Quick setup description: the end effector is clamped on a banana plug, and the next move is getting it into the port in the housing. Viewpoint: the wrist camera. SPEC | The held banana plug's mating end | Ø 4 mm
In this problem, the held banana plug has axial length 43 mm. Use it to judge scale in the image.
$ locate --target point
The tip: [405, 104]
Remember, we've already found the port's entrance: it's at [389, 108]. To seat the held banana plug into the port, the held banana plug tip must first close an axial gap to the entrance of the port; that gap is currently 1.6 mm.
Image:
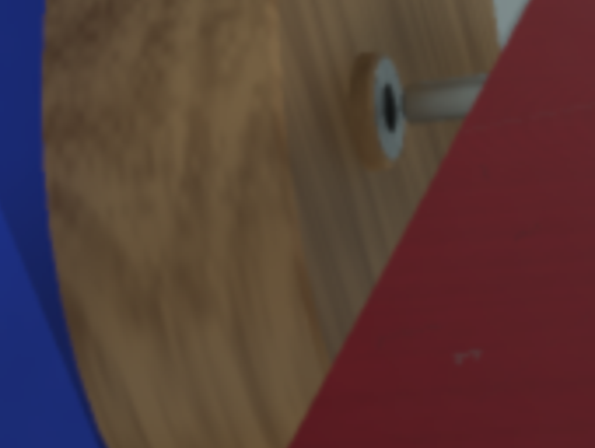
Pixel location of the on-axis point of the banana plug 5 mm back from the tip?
[454, 98]
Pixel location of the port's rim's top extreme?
[387, 83]
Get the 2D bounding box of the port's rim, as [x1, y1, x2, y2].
[382, 82, 396, 133]
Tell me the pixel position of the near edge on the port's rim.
[382, 109]
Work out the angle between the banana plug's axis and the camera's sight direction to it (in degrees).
70 degrees
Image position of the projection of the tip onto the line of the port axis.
[405, 105]
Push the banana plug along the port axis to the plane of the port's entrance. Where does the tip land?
[389, 106]
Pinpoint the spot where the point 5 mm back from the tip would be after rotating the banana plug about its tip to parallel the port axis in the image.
[455, 96]
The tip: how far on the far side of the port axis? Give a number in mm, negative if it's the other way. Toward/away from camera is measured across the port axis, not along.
0
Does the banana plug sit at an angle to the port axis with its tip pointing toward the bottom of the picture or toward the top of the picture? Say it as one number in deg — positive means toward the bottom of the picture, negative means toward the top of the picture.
-2
